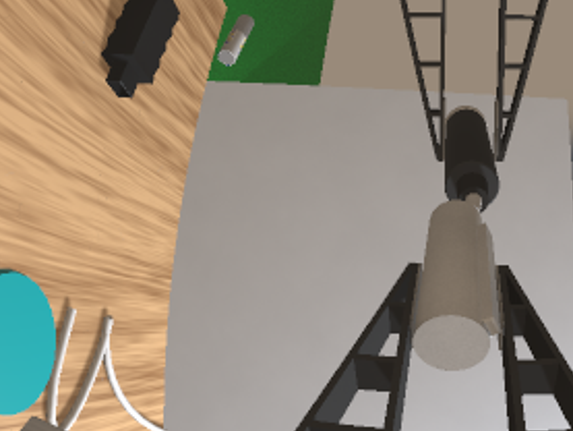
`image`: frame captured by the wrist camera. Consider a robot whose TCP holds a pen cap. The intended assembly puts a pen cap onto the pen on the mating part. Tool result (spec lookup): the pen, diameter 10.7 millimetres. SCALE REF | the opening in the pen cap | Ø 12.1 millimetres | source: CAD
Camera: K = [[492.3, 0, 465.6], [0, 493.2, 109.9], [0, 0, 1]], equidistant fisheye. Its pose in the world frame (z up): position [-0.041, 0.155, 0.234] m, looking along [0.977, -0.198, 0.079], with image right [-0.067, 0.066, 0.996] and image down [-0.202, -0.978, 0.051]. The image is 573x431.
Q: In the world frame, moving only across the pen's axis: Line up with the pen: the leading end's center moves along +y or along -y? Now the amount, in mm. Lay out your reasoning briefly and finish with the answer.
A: Move right ≈ 5.8 mm, along [-0.04, 0.13, 0.99]
Move farther from the camera ≈ -2.6 mm, along [0.09, -0.99, 0.13]
y: 5.8 × 0.13 + -2.6 × -0.99 = 3.3 mm
=> 3.3 mm +y
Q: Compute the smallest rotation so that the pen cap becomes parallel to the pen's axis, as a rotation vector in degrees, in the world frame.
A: [0, 2, 2]
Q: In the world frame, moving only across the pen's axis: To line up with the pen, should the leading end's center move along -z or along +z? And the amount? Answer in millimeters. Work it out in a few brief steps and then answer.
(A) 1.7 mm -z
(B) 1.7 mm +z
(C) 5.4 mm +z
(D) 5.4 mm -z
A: Move right ≈ 5.8 mm, along [-0.04, 0.13, 0.99]
Move farther from the camera ≈ -2.6 mm, along [0.09, -0.99, 0.13]
z: 5.8 × 0.99 + -2.6 × 0.13 = 5.4 mm
=> C
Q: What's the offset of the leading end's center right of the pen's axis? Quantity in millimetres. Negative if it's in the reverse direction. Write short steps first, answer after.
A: Leading end at (456, 223), pen at (474, 211)
Gap along the axis ≈ 1.9 mm
Pushed straight on, it lands at (455, 220)
Its miss has a component of 19.3 px left
Scale that way ≈ 3.35 px/mm
Offset = 19.3 / 3.35 = 5.8 mm
=> -5.8
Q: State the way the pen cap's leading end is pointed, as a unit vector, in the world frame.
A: [1.00, 0.06, 0.06]
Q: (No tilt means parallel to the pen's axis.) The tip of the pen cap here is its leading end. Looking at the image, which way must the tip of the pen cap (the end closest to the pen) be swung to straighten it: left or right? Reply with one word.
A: left
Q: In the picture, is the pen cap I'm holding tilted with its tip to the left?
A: No
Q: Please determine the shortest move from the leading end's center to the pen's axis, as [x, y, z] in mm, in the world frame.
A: [-0.4, 3.3, 5.4]
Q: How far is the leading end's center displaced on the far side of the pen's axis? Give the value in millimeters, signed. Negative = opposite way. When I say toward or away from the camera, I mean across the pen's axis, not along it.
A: 2.6
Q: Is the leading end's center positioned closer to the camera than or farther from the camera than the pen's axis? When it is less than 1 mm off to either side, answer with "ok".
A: Farther
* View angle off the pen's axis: 29°
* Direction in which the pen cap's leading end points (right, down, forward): [0.00, -0.26, 0.97]
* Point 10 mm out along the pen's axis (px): (476, 228)
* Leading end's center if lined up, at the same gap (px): (474, 214)
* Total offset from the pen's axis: 6.3 mm
